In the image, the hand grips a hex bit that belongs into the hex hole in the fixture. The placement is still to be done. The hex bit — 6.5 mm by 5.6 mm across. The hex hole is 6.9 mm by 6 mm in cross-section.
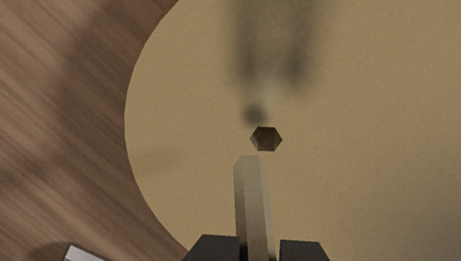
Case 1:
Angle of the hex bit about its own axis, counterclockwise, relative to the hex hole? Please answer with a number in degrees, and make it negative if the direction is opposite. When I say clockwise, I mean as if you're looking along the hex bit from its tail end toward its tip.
-2
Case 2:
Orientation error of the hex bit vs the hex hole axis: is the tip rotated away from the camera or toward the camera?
toward
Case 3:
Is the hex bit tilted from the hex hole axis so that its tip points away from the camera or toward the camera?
toward
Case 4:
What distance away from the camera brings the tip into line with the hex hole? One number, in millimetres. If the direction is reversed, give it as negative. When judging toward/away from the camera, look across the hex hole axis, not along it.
0
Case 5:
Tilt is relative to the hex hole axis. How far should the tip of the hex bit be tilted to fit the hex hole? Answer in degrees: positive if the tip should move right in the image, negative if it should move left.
+7°
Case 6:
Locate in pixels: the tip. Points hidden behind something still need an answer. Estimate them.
(249, 164)
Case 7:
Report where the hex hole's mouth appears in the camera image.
(265, 139)
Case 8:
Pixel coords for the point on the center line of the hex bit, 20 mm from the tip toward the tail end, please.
(255, 244)
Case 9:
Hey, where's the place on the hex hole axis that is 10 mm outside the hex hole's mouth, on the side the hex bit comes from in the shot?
(263, 168)
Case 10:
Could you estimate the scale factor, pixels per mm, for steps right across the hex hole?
4.9
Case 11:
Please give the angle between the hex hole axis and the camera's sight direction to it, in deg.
33 degrees
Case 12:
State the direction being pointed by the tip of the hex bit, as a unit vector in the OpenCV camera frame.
[-0.03, -0.54, 0.84]
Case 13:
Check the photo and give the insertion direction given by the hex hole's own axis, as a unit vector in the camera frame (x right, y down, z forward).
[0.08, -0.45, 0.89]
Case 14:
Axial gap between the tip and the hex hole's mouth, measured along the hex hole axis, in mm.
9 mm
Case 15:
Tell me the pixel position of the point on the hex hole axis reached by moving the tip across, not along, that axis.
(264, 164)
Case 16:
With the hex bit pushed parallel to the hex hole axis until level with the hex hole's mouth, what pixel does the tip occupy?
(252, 139)
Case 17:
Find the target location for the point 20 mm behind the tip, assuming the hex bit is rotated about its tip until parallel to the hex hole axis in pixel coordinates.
(242, 235)
